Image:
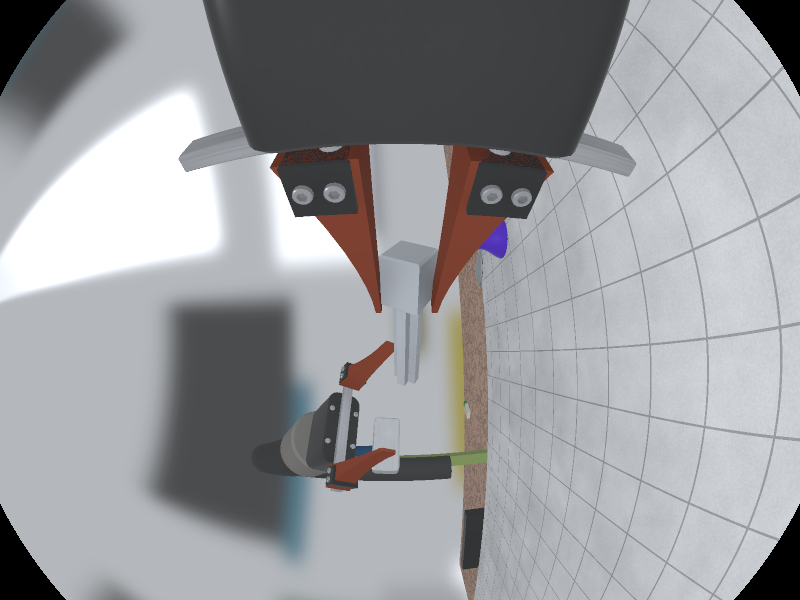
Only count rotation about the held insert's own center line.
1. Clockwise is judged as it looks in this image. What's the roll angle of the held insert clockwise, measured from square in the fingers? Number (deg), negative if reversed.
29.3
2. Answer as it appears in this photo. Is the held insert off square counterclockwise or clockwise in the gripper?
clockwise
